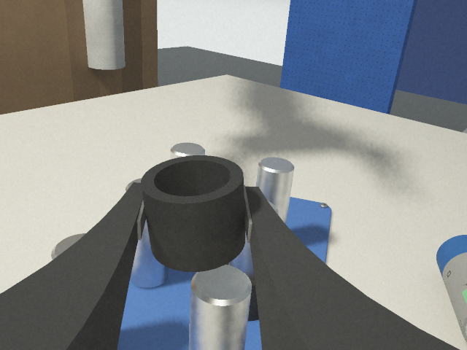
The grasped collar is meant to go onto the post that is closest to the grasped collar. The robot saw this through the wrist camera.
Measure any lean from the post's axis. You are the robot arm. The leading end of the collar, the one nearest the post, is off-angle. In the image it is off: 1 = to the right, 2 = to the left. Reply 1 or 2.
1

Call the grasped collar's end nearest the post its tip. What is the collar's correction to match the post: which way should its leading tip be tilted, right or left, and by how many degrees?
Left, 6 degrees

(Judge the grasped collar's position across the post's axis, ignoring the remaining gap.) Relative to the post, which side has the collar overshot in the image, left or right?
Left

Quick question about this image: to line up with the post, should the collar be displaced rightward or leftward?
It should be displaced rightward.

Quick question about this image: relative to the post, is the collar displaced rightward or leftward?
It's displaced leftward.

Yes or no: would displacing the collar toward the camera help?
No

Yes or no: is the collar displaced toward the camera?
Yes

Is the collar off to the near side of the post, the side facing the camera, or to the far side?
near

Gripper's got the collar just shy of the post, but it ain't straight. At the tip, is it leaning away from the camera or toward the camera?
Away

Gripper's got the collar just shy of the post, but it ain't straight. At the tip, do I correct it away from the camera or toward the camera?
Toward

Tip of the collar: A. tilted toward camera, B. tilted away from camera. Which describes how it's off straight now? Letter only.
B
